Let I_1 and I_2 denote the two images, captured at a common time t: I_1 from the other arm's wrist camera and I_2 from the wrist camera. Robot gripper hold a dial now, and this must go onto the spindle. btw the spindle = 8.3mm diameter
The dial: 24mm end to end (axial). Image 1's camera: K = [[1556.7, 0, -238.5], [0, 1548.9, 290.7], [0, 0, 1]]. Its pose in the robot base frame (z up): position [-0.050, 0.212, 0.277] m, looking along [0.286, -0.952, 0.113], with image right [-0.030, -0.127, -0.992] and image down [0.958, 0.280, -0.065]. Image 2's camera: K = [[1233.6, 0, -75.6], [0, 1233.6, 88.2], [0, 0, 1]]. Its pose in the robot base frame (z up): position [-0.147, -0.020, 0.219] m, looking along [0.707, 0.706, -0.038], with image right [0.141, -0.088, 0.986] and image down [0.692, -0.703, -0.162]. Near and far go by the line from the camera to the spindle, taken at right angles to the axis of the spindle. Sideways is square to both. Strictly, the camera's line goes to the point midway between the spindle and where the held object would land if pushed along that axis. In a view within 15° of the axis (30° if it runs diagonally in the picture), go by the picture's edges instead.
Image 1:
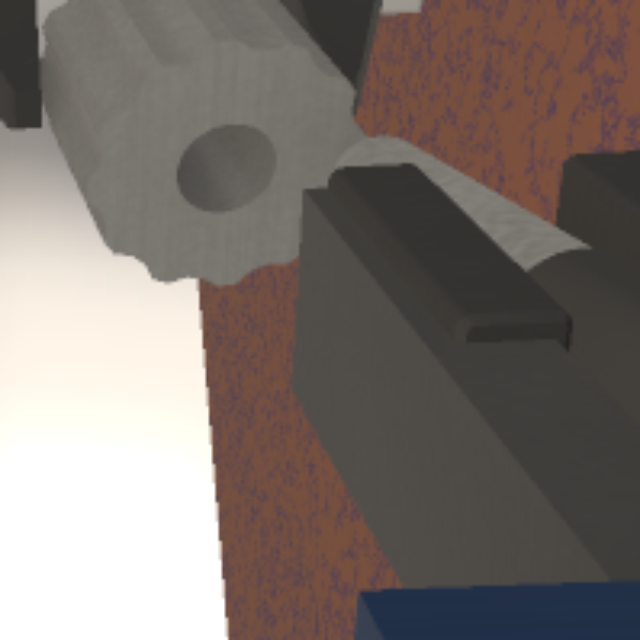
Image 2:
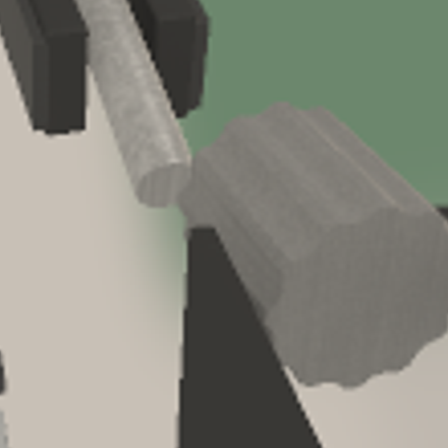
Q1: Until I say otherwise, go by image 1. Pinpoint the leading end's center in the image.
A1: (226,169)
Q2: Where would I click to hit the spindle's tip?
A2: (378,185)
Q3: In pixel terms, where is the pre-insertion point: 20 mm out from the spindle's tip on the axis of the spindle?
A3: (312,139)
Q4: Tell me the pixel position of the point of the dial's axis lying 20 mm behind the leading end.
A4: (164,72)
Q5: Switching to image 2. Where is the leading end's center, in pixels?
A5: (268,187)
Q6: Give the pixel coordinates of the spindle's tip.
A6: (167,186)
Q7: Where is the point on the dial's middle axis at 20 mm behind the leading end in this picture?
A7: (351,281)
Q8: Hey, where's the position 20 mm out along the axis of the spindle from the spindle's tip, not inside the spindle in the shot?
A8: (217,315)
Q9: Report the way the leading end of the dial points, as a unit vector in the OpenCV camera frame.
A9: [-0.22, -0.45, 0.87]
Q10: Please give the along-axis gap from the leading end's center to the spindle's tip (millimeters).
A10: 4 mm
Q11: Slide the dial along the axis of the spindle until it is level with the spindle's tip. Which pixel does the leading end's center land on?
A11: (258,166)
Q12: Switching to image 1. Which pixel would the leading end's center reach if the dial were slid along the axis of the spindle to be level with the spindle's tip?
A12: (236,178)
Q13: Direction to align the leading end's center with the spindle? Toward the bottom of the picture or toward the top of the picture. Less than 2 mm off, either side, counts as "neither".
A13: neither
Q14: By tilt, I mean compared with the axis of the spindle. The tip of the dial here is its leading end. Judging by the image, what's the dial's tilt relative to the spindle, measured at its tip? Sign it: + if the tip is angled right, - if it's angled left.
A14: 6.3°
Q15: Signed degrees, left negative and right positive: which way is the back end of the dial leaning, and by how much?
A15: -6.3°
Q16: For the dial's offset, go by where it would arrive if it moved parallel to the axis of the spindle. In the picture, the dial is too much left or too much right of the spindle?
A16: Too much left
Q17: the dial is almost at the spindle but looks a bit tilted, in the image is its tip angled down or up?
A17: its tip is angled down.
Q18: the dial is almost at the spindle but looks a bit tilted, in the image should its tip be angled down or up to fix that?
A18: its tip should be angled up.
